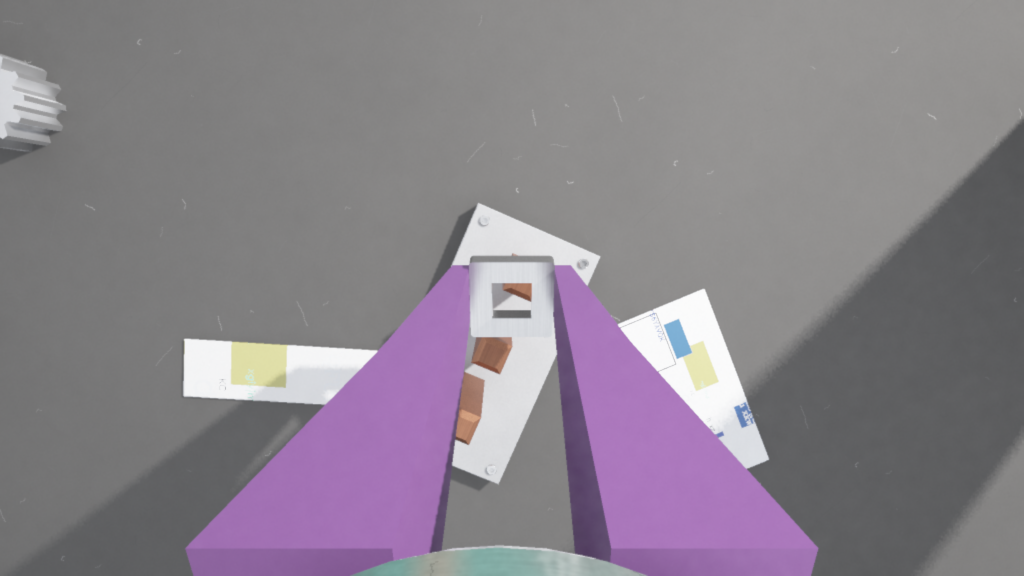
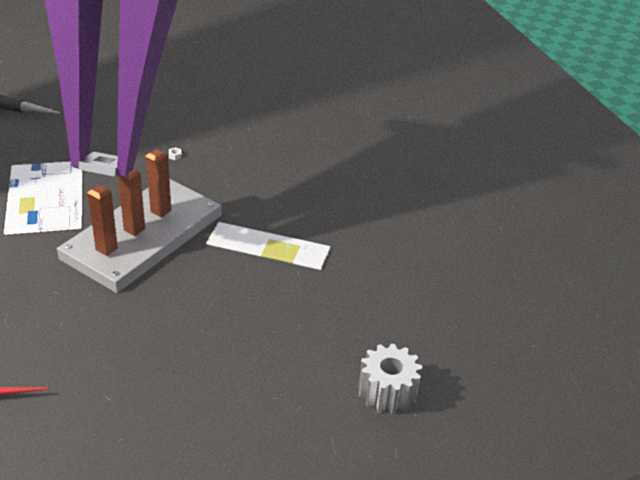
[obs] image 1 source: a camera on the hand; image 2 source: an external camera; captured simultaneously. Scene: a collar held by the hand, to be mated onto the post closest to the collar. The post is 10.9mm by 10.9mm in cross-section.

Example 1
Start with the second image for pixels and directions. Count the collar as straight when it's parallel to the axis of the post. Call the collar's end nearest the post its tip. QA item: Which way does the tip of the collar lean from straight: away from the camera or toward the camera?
The tip leans 17.0° toward the camera.
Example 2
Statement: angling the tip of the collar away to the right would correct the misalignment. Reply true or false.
true
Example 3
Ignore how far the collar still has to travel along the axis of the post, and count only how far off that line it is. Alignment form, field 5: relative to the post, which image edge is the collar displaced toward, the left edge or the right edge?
Right edge
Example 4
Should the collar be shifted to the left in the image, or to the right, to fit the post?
It should be shifted to the left.
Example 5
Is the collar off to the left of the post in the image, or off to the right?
It's off to the right.
